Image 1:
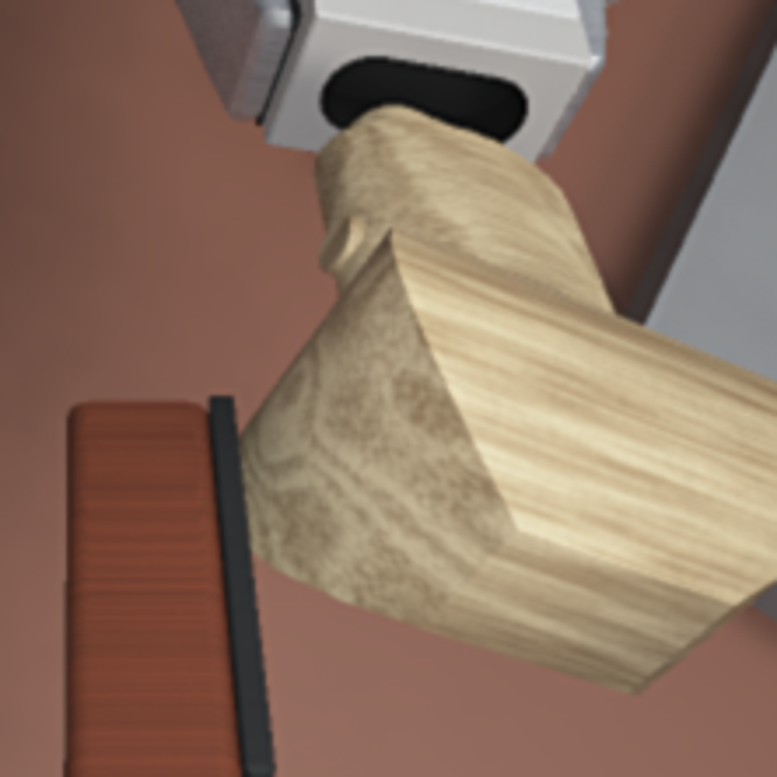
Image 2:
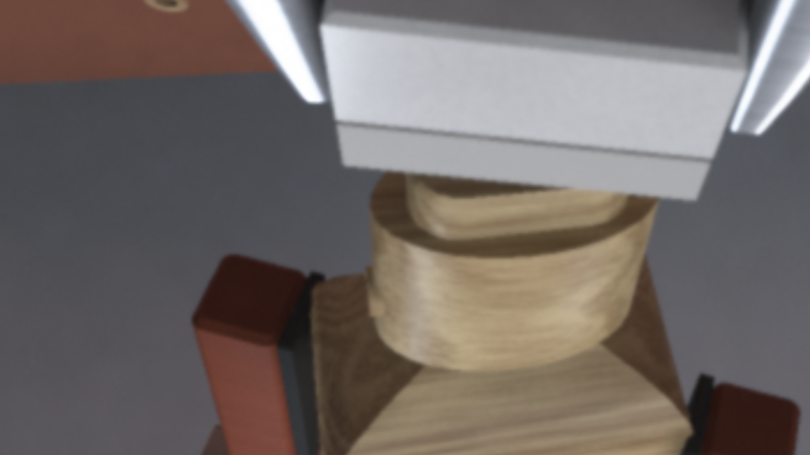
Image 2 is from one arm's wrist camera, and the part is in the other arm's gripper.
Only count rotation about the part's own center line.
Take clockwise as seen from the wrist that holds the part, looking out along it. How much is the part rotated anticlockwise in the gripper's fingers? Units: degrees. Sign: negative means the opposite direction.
-25
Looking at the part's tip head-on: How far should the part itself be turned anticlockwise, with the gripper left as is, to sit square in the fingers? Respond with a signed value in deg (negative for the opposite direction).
-25
